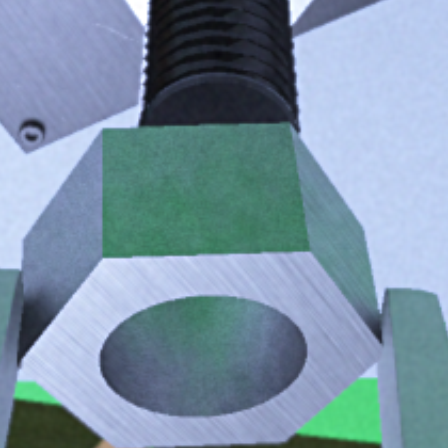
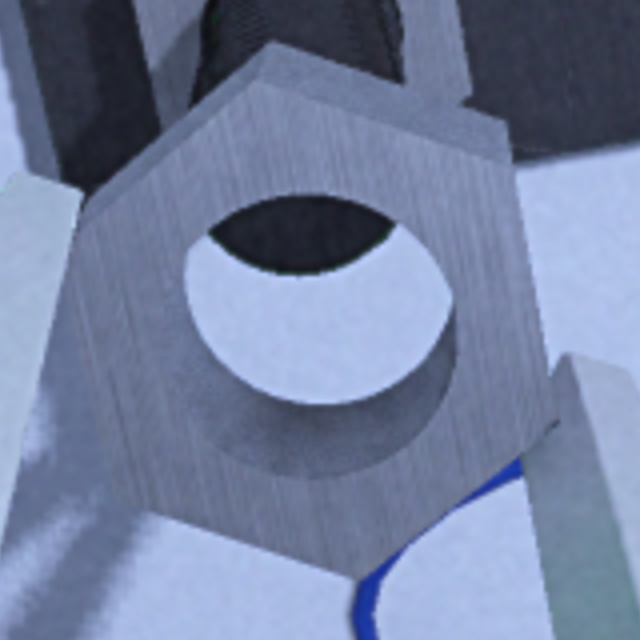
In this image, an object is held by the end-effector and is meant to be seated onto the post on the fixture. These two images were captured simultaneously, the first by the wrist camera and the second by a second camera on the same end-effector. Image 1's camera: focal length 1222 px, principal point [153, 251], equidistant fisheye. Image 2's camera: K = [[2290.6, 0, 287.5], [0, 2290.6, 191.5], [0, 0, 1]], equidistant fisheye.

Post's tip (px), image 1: [218, 142]
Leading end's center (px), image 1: [194, 232]
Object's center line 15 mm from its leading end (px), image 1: [201, 324]
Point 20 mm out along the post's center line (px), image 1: [217, 239]
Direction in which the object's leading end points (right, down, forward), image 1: [-0.03, -0.76, 0.65]
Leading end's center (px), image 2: [319, 275]
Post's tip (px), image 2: [297, 171]
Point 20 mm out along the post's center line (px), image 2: [295, 240]
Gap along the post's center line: 21.0 mm
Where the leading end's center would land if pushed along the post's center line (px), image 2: [319, 200]
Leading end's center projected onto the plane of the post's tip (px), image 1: [197, 130]
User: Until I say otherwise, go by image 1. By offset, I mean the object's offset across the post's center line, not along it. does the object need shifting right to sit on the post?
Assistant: yes
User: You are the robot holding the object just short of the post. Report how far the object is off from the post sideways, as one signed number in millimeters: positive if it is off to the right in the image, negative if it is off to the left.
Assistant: -3.1 mm
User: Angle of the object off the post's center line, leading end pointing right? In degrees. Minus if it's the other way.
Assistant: -4
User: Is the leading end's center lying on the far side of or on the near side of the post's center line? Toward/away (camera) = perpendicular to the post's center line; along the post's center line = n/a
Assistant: Near side
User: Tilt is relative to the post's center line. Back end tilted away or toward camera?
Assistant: away
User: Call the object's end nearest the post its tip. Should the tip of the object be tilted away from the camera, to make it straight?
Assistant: Yes
